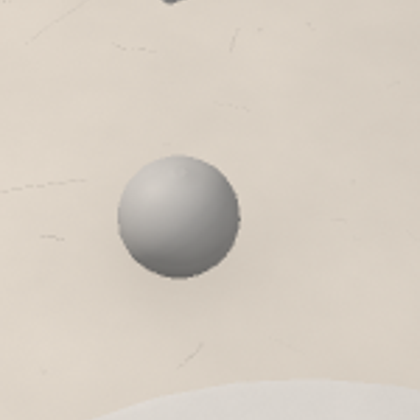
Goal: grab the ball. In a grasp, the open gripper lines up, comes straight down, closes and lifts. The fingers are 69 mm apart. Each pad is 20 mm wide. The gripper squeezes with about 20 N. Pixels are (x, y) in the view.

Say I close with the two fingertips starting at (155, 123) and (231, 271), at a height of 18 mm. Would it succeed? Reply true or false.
true
